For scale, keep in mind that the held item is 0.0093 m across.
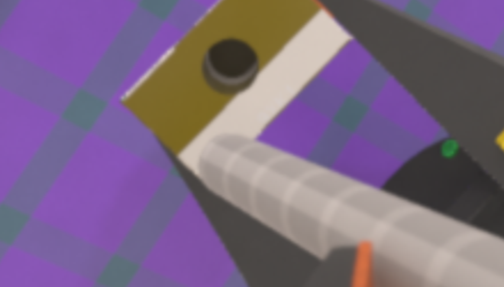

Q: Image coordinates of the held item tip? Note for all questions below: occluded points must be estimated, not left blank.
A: (228, 163)
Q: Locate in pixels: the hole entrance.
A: (230, 66)
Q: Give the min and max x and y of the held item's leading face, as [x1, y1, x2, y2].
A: [198, 132, 257, 194]
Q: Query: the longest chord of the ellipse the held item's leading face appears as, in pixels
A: 63 px
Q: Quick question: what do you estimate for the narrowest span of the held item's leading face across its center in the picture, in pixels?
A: 57 px
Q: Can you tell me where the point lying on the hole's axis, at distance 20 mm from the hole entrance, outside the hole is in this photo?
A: (228, 78)
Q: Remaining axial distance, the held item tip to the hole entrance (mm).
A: Unclear when looking along the axis: probably 9 to 30 mm. A look from the side would help.
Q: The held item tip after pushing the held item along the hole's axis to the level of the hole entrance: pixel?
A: (231, 138)
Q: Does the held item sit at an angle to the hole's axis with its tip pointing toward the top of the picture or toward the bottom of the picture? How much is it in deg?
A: Down, 2 deg
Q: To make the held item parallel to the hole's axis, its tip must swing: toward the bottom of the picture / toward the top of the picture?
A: Up
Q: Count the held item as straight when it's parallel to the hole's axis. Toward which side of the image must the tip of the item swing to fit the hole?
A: Right
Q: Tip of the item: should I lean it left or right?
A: Right.
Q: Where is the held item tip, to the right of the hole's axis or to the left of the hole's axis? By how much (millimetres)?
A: Right, 0.2 mm
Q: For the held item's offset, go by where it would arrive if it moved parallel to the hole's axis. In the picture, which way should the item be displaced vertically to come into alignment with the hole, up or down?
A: Up
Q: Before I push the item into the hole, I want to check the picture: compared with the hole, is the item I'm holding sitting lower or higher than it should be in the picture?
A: lower
